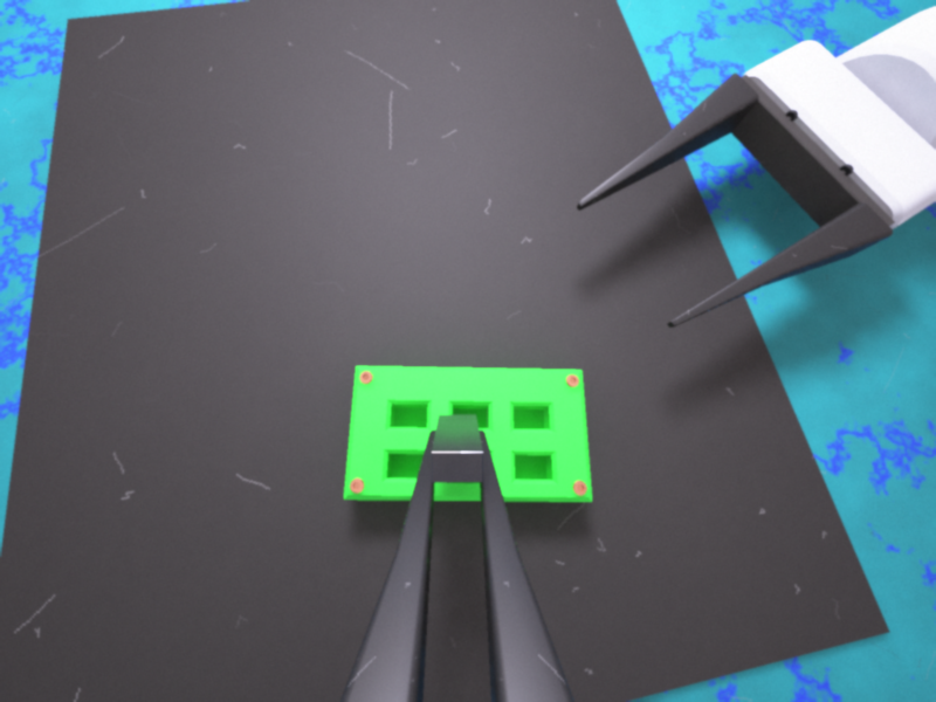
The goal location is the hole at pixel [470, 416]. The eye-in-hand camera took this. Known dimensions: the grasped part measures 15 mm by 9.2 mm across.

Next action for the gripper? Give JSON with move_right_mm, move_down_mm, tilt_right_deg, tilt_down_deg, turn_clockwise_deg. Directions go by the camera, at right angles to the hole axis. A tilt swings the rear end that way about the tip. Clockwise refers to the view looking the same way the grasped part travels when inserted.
{"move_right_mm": 5.7, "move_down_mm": -4.6, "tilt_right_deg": 1, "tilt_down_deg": -21, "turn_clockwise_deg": 1}

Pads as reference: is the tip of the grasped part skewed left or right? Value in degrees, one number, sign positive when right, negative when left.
0
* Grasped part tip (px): [457, 425]
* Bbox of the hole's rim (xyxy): [451, 404, 489, 428]
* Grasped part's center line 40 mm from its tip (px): [457, 462]
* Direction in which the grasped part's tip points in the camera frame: [-0.02, -0.08, 1.00]

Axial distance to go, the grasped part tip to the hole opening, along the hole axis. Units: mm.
Unclear from nearly end-on: probably 3 to 21 mm. A look from the side would help.
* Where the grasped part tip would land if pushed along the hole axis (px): [457, 427]
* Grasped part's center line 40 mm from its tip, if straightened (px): [458, 412]
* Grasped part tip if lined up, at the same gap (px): [471, 414]
